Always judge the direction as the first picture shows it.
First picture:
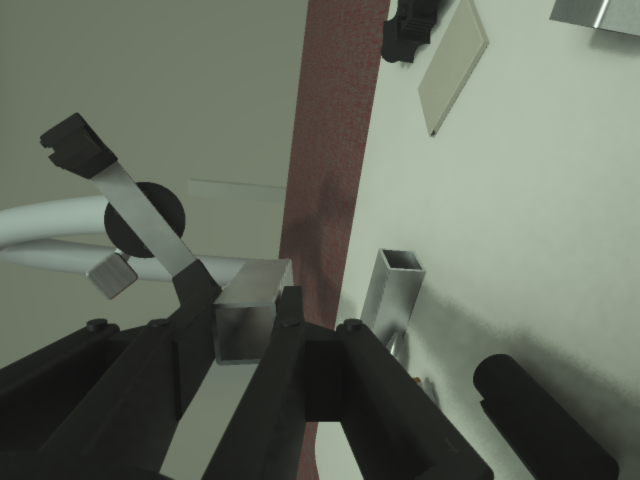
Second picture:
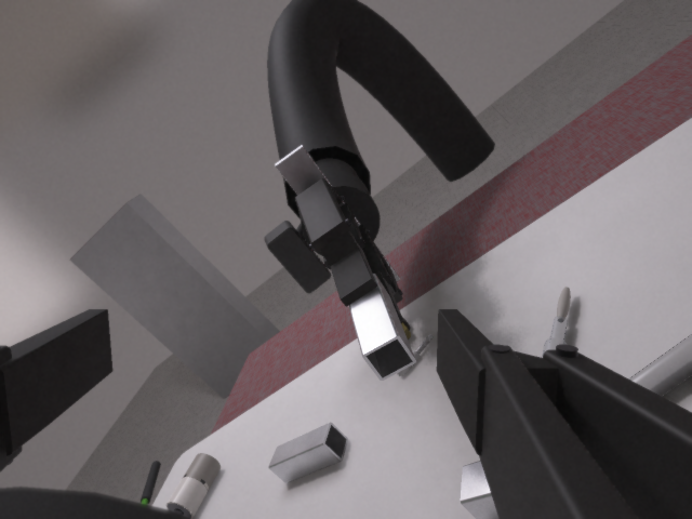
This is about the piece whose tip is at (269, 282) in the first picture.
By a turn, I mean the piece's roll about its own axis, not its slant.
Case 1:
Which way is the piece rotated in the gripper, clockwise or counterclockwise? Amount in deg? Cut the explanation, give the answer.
counterclockwise, 4°

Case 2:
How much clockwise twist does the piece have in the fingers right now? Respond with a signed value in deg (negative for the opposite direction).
-4
